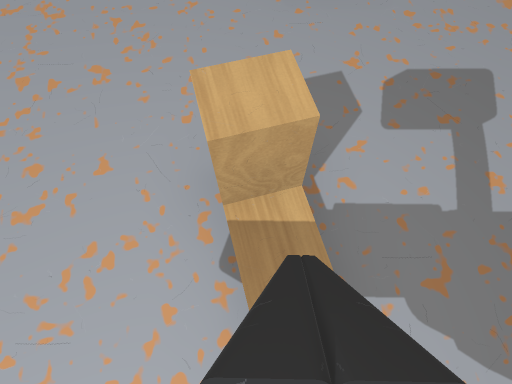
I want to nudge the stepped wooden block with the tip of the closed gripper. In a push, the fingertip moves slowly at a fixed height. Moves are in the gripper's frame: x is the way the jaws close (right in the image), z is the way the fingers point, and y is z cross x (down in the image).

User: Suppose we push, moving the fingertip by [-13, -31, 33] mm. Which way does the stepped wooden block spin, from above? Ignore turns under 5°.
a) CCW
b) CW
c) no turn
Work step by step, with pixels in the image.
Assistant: The push goes from [299, 268] to [260, 150].
In the image, it goes mostly up.
The center of mass is at [264, 192]. Projected to the push's height, it's at [265, 168].
The push's line passes through the center of mass.
Pushing up, through the center of mass, slides it with almost no turn.
Answer: c

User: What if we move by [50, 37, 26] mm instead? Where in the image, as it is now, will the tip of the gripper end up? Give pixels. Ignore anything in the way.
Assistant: [403, 307]

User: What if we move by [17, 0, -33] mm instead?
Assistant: [387, 353]

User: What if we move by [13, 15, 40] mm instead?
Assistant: [317, 245]

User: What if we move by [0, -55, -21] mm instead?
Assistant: [325, 105]
